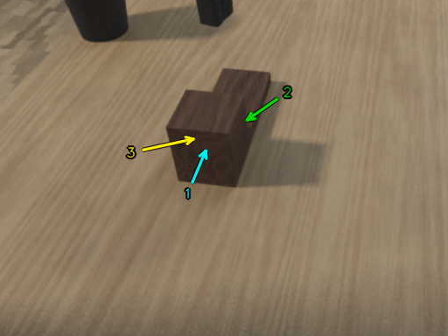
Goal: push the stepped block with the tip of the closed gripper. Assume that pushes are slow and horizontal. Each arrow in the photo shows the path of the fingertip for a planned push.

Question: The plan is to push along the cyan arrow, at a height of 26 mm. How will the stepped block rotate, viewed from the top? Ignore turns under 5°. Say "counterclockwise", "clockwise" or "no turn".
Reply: no turn

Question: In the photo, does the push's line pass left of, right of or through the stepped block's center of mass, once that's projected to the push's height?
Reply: Through it

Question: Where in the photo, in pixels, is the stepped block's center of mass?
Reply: (219, 126)

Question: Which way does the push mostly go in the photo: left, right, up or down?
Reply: up
